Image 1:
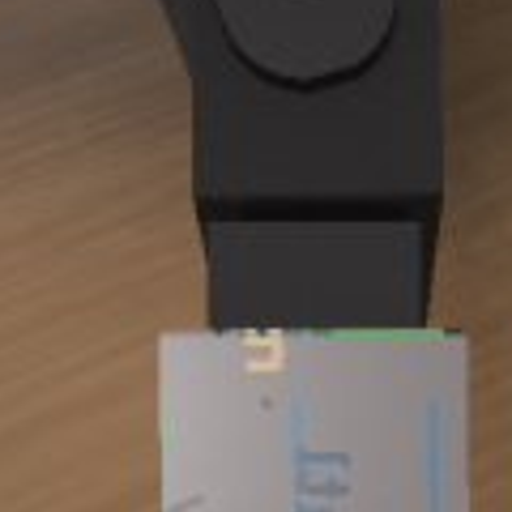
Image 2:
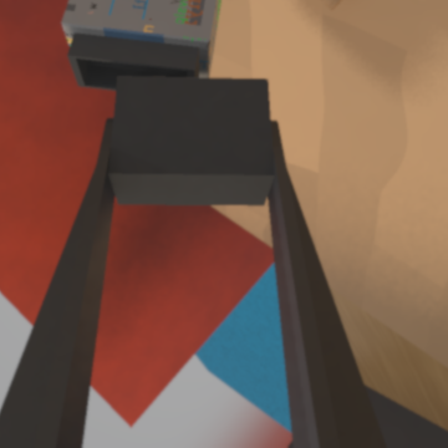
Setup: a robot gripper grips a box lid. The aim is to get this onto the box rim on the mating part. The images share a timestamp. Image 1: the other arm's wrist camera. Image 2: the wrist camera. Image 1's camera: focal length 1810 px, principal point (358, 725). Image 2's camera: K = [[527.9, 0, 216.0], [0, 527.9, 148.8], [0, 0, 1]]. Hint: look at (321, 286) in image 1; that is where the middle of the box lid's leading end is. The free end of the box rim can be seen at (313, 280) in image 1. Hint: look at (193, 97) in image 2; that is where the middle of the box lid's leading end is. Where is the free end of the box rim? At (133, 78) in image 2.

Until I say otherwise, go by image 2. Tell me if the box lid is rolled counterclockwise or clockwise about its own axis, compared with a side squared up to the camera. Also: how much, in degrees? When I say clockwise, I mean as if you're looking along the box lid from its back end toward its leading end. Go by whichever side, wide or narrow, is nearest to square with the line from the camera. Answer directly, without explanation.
0 degrees

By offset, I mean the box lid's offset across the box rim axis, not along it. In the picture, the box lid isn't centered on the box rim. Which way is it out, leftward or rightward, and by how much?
Rightward, 19 mm

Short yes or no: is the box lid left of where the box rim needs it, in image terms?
No

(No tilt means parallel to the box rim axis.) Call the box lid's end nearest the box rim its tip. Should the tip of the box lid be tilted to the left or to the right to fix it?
The tip should be tilted to the right.

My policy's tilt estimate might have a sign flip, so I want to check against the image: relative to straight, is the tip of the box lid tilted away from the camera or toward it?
The tip is tilted away from the camera.
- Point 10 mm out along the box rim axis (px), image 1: (312, 168)
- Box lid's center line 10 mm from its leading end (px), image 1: (320, 191)
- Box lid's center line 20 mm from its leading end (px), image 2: (192, 153)
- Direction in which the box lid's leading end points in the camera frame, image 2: [-0.01, -0.89, 0.46]
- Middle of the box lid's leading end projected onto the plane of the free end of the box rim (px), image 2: (194, 87)
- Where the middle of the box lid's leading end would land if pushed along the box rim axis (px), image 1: (322, 325)

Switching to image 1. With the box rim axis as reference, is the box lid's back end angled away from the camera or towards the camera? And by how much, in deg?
7 degrees away

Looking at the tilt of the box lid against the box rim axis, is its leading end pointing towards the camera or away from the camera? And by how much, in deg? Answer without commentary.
7 degrees towards

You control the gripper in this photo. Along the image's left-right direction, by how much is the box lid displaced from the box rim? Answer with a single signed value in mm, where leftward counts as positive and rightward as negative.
-1 mm

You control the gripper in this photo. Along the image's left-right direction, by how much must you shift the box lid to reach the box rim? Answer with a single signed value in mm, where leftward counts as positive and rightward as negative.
+1 mm
